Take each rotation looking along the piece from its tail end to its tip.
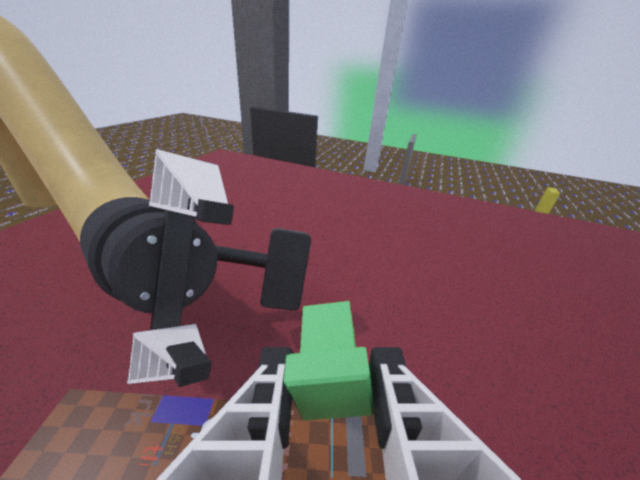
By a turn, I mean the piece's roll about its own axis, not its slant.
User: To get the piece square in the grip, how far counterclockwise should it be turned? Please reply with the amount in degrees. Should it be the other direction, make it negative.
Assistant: -10

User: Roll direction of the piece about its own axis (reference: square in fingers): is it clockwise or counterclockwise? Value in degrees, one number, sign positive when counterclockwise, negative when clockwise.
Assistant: 10

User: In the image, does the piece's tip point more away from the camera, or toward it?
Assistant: away
